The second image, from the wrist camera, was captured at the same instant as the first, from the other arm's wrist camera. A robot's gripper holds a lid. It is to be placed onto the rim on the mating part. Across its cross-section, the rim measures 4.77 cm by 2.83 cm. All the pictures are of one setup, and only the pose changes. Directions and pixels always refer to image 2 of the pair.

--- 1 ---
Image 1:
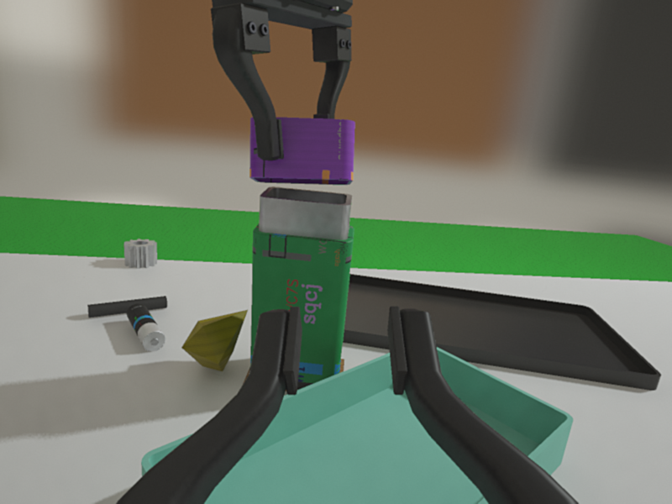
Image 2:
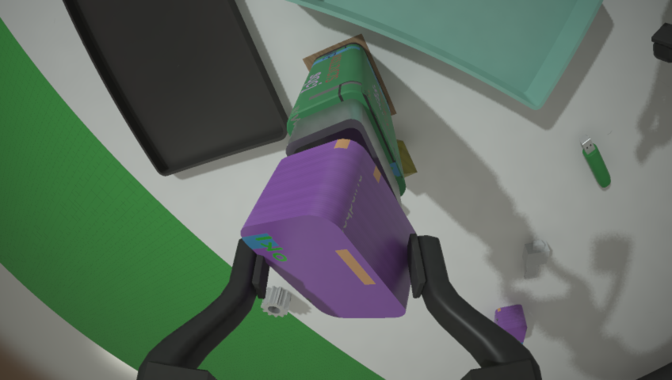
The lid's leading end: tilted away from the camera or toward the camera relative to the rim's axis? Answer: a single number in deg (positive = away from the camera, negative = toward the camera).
-10.8

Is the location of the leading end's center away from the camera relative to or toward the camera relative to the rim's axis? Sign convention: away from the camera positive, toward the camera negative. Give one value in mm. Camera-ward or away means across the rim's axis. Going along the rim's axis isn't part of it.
3.0

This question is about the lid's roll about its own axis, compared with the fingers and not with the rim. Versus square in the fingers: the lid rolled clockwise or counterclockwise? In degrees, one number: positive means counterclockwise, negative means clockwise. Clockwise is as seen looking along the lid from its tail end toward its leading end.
31.1

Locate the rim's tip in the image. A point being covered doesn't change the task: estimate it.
(348, 186)

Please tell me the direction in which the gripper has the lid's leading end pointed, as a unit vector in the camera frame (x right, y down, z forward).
[0.28, -0.70, 0.65]

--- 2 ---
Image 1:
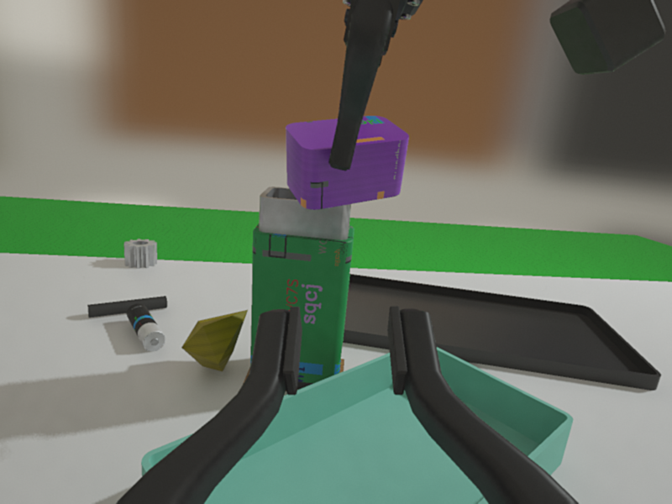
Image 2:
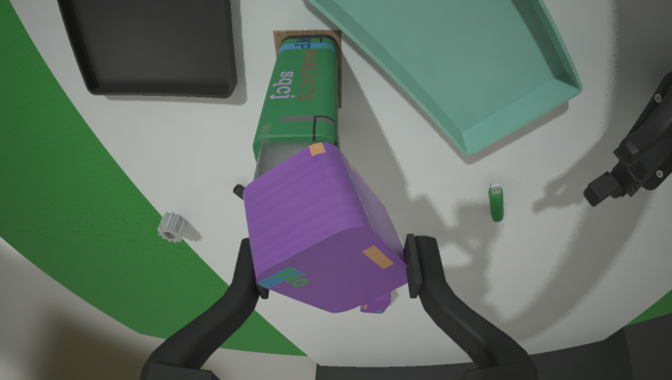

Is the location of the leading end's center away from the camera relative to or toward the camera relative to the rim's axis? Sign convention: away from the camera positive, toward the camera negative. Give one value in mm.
-20.4

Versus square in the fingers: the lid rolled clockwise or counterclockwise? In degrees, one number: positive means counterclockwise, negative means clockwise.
27.1

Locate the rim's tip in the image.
(296, 216)

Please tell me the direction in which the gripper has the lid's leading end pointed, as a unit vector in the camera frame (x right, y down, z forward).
[-0.27, -0.75, 0.61]

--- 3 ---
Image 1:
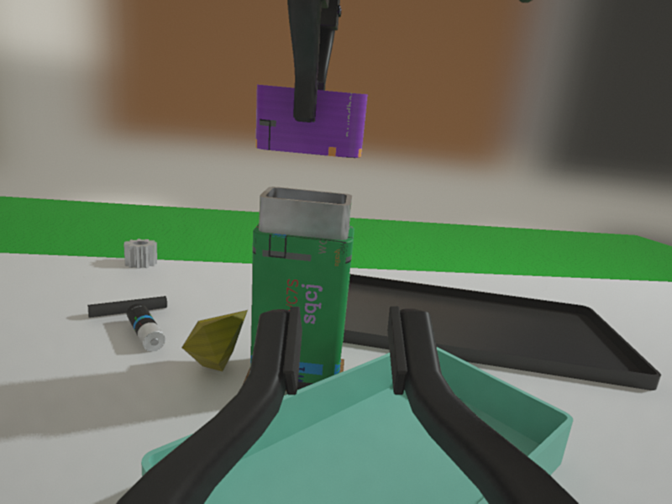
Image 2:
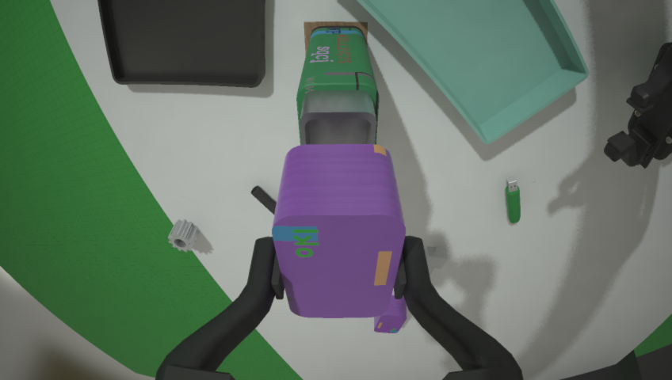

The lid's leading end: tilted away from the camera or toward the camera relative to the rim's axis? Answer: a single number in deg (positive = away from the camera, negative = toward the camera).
0.0

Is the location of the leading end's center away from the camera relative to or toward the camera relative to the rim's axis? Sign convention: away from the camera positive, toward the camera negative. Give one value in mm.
0.0

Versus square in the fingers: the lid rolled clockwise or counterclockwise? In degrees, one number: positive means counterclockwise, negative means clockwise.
0.0

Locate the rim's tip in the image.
(338, 164)

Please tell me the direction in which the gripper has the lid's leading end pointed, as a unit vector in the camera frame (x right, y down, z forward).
[0.01, -0.67, 0.74]

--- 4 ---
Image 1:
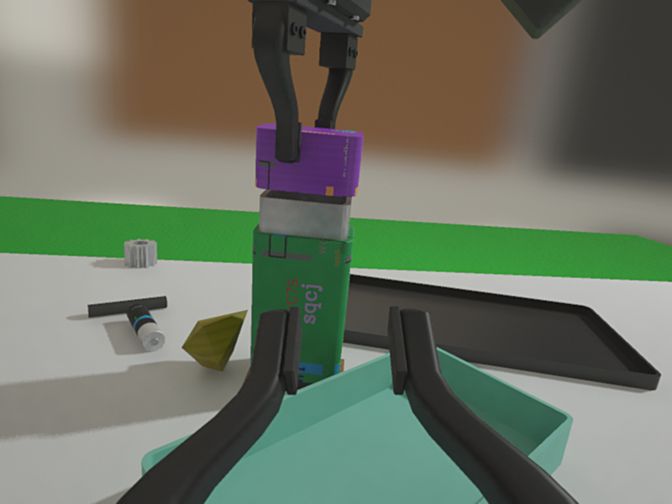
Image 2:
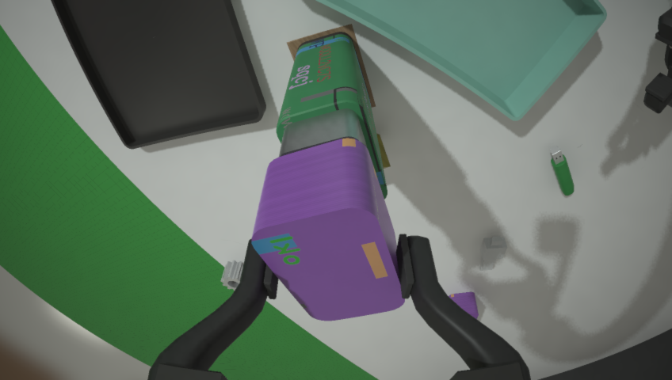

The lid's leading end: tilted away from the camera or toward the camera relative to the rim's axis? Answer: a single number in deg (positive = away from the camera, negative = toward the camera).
0.0

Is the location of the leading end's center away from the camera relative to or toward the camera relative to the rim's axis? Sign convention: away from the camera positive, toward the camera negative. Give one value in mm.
0.1

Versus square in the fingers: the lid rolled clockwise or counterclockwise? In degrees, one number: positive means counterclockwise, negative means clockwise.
17.8

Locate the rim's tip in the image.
(336, 197)

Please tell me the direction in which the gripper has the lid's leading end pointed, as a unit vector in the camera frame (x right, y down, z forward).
[0.00, -0.67, 0.74]

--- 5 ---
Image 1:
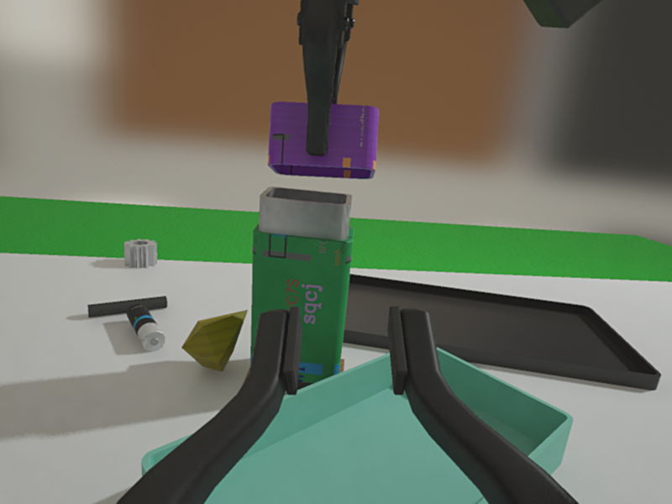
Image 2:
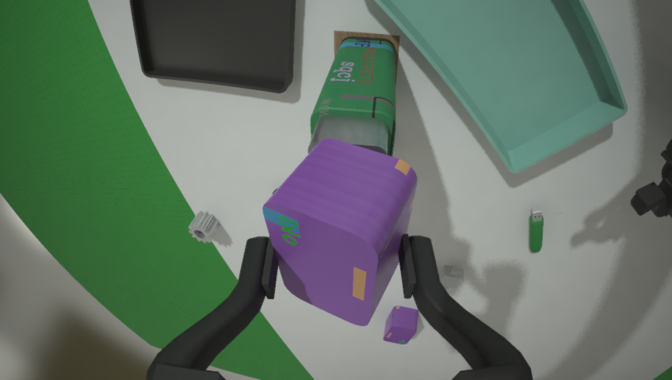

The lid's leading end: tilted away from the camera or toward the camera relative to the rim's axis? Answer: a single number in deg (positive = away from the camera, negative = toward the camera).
-4.2

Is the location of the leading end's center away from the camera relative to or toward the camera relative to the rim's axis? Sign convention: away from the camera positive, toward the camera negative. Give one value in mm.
-8.2

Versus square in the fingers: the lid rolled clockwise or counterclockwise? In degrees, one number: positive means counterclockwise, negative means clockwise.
1.0

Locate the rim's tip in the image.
(346, 193)

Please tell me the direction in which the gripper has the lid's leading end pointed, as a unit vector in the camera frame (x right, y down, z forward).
[0.47, -0.64, 0.60]
